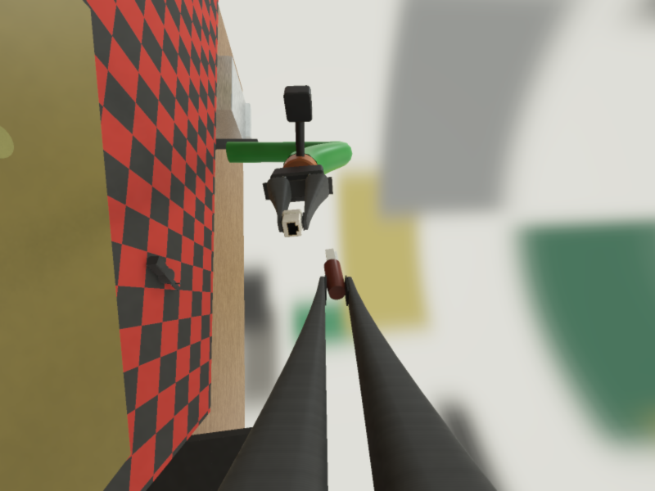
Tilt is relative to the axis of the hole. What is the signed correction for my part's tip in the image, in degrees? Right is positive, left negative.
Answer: 3°
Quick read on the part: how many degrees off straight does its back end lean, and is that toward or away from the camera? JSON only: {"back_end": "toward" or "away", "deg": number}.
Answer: {"back_end": "away", "deg": 5}
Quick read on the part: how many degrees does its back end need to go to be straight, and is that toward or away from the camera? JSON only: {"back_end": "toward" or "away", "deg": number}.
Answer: {"back_end": "toward", "deg": 5}
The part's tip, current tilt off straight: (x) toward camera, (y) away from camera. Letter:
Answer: x
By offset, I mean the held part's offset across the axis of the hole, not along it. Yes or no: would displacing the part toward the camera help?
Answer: Yes
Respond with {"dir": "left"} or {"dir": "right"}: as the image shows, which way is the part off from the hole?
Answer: {"dir": "right"}
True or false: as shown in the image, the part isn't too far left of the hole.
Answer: True
